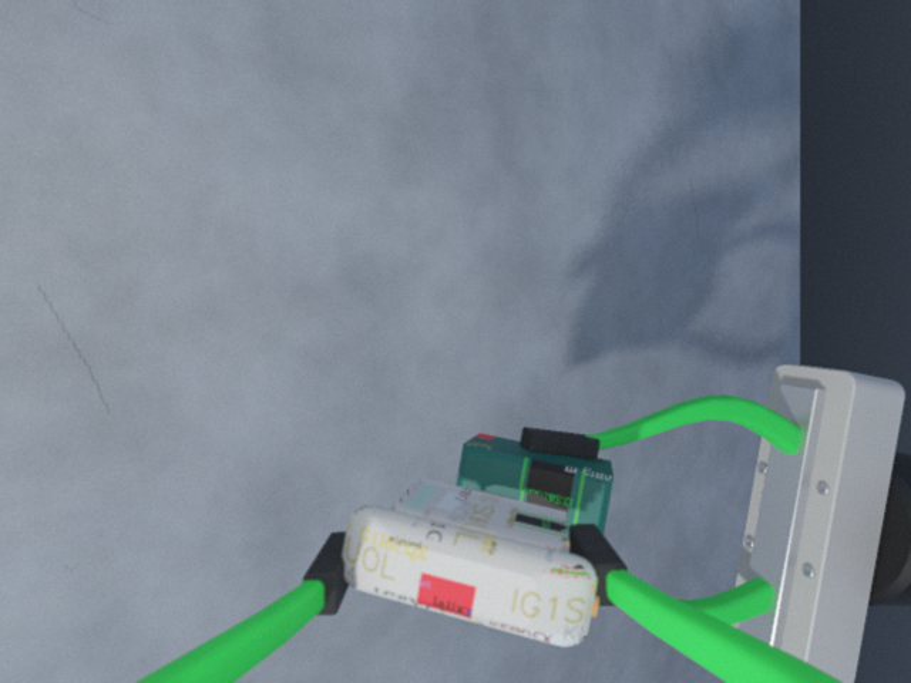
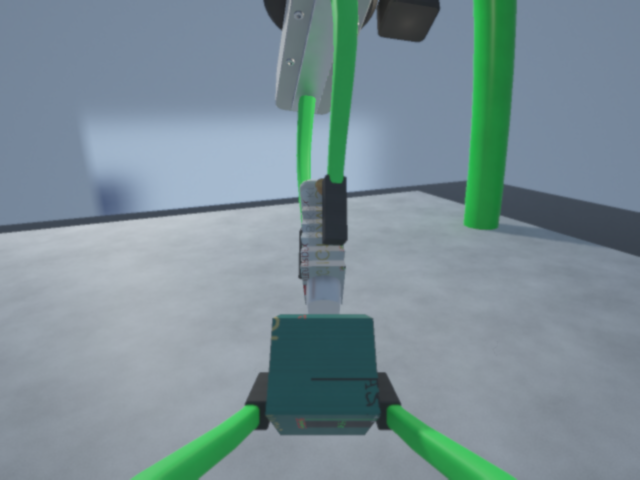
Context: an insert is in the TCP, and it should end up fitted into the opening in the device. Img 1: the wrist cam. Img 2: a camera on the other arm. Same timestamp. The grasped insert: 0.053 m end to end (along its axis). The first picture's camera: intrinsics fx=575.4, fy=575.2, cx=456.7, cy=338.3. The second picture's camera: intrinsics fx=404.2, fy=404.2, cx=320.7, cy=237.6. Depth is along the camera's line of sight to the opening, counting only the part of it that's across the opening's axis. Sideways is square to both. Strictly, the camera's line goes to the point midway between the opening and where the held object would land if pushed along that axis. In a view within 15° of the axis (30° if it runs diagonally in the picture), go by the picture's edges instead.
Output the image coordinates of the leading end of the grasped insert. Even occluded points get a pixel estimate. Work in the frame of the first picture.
(490, 514)

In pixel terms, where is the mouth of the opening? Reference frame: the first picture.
(514, 516)

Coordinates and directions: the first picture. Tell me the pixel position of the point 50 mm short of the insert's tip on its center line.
(461, 579)

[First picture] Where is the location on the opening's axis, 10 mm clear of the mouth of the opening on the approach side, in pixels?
(510, 525)

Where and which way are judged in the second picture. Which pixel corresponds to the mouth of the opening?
(316, 338)

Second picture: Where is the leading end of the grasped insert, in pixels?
(323, 310)

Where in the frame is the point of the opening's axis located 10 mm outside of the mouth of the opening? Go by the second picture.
(316, 315)

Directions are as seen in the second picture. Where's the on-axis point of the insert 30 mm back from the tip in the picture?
(322, 248)

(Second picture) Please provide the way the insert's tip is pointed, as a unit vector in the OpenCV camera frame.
[0.01, 0.87, -0.50]

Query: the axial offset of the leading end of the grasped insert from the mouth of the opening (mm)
14 mm

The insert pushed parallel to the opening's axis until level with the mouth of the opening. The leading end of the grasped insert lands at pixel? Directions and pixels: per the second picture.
(324, 343)

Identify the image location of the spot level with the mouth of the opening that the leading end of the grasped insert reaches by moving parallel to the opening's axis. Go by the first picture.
(498, 503)

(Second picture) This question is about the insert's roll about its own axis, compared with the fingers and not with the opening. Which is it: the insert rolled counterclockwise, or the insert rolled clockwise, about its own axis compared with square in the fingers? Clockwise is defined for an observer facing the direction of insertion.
Clockwise

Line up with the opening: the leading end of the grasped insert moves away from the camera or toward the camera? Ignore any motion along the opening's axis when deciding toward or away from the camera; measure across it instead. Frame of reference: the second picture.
Toward

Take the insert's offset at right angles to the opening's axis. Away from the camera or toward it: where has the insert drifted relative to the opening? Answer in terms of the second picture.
Away from it

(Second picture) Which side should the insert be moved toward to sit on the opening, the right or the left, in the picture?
left

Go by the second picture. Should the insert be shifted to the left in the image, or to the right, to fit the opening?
It should be shifted to the left.
